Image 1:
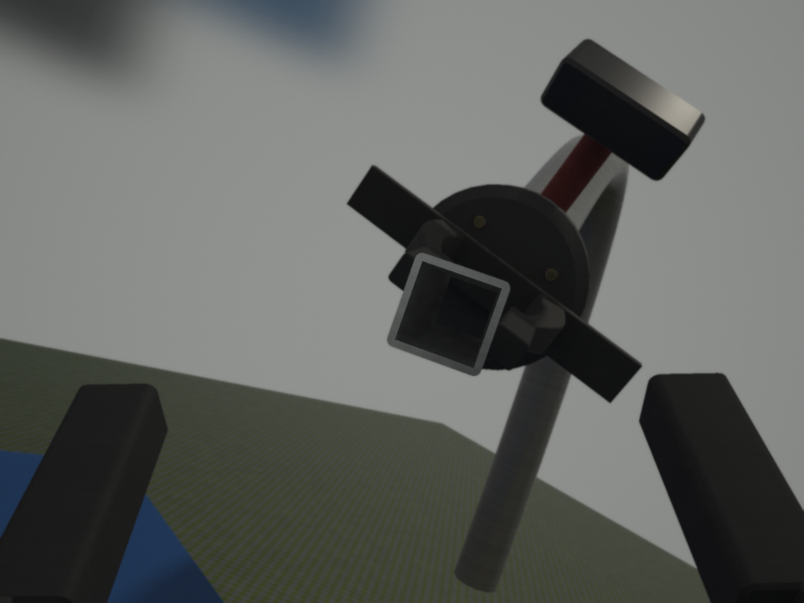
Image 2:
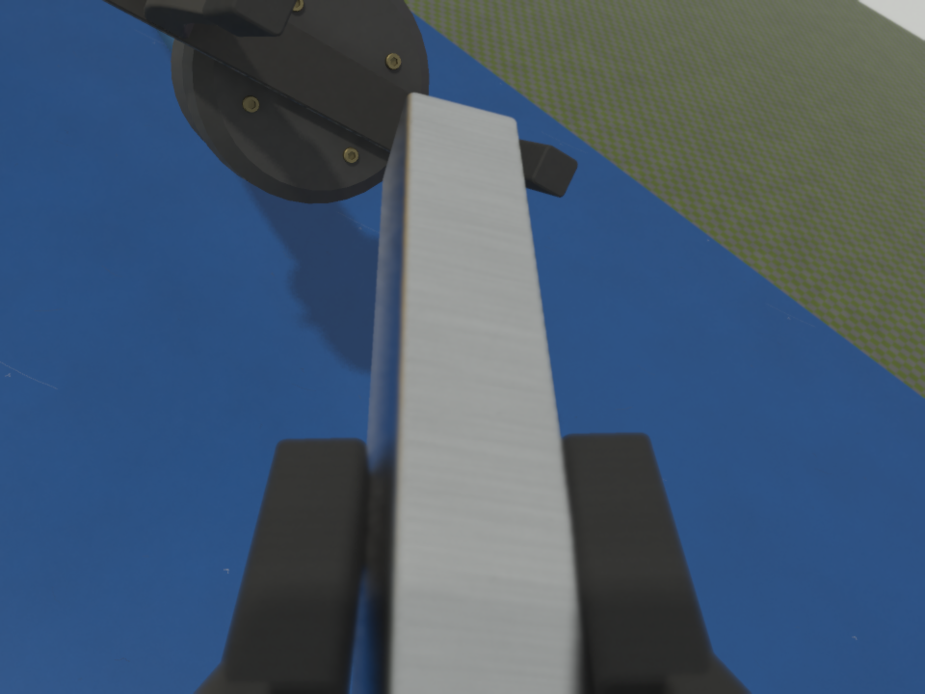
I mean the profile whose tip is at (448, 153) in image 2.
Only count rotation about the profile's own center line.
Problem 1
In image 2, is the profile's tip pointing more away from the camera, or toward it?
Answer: Away
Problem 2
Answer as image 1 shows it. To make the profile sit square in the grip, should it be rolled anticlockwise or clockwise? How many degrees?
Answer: Clockwise, 18°
